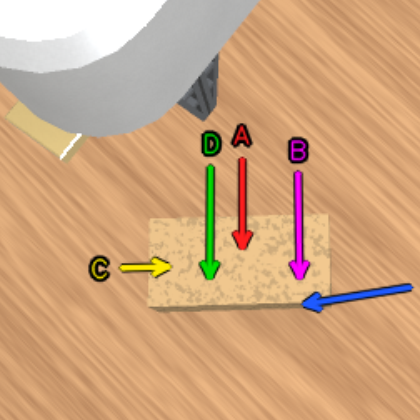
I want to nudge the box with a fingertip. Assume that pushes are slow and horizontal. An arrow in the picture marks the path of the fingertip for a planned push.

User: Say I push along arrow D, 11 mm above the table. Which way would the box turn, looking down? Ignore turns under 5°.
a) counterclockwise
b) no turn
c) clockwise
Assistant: a
